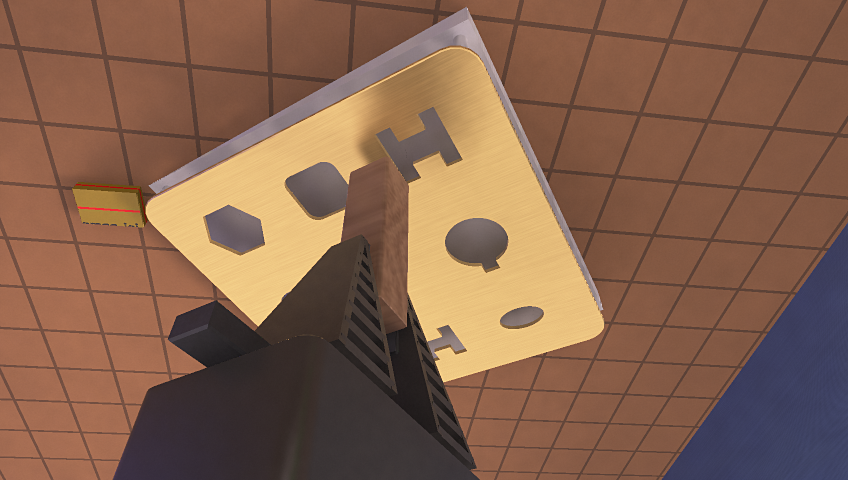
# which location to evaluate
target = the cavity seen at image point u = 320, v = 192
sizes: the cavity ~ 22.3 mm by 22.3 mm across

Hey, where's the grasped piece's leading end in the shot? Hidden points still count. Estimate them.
(379, 179)
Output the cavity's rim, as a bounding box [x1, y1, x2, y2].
[279, 157, 361, 223]
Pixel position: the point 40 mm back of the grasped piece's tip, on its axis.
(373, 262)
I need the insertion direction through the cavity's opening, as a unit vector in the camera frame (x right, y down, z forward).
[0.03, -0.63, 0.77]
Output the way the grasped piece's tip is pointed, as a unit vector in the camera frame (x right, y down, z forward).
[0.00, -0.69, 0.72]
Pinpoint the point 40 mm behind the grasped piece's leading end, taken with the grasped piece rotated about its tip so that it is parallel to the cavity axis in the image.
(368, 254)
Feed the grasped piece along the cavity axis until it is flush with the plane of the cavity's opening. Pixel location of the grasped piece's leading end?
(381, 166)
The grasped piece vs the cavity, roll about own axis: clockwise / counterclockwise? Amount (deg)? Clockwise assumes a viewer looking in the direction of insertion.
0.0°
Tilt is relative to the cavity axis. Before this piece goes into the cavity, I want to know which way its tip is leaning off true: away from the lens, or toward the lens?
Toward the lens
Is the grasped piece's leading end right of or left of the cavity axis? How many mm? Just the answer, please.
Right, 19.9 mm
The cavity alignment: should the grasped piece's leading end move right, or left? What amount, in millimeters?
Left, 19.9 mm
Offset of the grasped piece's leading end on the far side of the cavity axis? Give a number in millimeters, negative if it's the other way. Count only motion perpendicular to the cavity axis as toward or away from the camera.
-17.3
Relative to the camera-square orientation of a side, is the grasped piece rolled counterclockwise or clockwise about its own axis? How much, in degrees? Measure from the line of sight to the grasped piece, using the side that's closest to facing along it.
Counterclockwise, 34.2°
